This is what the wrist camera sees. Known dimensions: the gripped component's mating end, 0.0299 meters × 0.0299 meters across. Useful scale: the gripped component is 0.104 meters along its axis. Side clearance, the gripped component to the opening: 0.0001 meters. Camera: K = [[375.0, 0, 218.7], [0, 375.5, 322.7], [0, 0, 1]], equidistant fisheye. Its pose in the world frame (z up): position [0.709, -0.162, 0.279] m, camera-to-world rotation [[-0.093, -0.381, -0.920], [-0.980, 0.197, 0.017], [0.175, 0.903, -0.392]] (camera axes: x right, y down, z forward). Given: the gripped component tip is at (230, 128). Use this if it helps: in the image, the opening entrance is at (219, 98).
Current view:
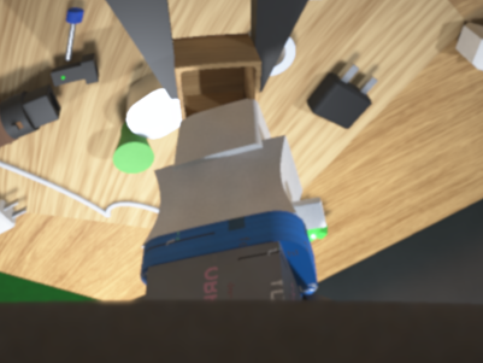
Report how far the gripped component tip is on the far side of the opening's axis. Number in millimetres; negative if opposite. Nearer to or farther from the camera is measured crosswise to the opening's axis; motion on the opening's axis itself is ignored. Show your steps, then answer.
Leading end at (230, 128), opening at (219, 98)
Gap along the axis ≈ 17.9 mm
Pushed straight in, it lands at (224, 104)
Its miss has a component of 7.5 px farther from the camera
Scale that way ≈ 1.88 px/mm
Offset = 7.5 / 1.88 = 4.0 mm
Answer: +4.0
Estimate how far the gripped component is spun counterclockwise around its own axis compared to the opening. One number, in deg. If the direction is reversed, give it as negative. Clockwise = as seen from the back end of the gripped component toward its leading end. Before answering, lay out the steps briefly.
Across its leading end, its midline runs from (202, 136) to (258, 121)
Matched to the opening, that would run from (200, 129) to (260, 129)
So it's rolled about 19° counterclockwise
Answer: +19
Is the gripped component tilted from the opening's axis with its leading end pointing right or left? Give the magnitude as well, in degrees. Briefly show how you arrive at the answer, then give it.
Leading end at (230, 128)
50 mm back along its center line: (230, 227)
If it were straight, that would be at (250, 226)
The difference has a component of 19.5 px left
At about 3.22 px/mm, that's 19.5 / 3.22 = 6.1 mm
Its back end leans asin(6.1 / 50) = 7° that way, so its leading end points right
Answer: right, 7°
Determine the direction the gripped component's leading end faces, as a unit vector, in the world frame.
[-0.01, -0.19, -0.98]
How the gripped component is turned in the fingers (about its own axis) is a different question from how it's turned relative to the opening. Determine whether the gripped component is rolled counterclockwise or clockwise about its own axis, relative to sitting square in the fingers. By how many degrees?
counterclockwise, 19°
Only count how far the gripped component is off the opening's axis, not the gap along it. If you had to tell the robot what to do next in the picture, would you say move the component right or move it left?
I'd say move it left.
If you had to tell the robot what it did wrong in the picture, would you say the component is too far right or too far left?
I'd say it's too far right.
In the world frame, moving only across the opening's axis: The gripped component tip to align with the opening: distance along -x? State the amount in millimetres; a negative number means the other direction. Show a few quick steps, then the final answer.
Move right ≈ -1.6 mm, along [0.08, -0.99, 0.07]
Move farther from the camera ≈ -4.0 mm, along [-1.00, -0.08, 0.01]
x: -1.6 × 0.08 + -4.0 × -1.0 = 3.9 mm
Answer: -3.9
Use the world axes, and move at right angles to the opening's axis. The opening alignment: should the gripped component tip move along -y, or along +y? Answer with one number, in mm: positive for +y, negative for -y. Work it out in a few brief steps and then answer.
Move right ≈ -1.6 mm, along [0.08, -0.99, 0.07]
Move farther from the camera ≈ -4.0 mm, along [-1.00, -0.08, 0.01]
y: -1.6 × -0.99 + -4.0 × -0.08 = 1.9 mm
Answer: +1.9
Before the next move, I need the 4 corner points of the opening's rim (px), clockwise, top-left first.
(179, 71), (256, 66), (254, 123), (186, 128)
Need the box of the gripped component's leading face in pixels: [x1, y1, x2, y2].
[190, 98, 267, 156]
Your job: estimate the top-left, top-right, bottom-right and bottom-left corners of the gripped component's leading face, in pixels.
(190, 115), (249, 98), (267, 142), (213, 156)
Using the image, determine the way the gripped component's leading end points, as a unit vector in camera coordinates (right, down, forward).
[0.02, -0.92, 0.39]
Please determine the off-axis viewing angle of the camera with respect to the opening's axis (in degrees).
33°
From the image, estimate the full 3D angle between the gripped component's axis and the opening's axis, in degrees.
7°
